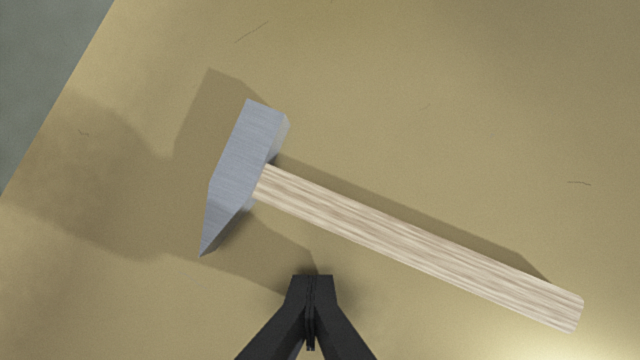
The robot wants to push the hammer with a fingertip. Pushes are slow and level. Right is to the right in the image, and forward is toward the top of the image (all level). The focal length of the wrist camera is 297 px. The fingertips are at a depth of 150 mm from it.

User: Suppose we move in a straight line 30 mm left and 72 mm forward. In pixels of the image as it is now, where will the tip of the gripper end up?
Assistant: [256, 148]

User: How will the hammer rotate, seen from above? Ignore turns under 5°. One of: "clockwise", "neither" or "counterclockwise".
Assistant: counterclockwise

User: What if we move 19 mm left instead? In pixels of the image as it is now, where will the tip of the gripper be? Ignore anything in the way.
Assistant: [275, 289]

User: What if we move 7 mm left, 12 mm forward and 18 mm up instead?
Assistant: [296, 274]
